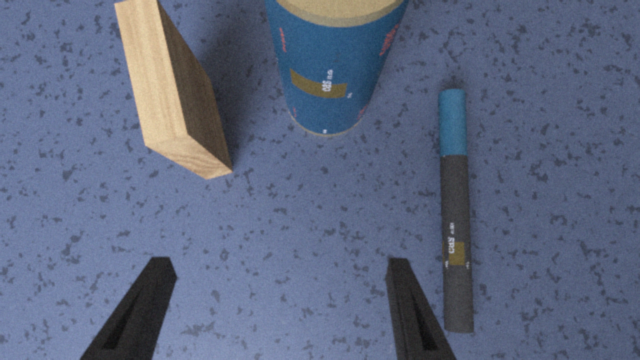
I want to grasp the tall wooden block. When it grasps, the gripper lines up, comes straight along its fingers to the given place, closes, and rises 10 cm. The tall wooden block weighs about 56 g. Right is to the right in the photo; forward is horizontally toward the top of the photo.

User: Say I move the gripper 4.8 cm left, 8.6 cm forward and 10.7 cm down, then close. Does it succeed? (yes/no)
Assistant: yes

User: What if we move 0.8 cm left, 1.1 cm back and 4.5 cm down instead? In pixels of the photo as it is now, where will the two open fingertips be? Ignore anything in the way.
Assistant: (193, 287) and (348, 288)
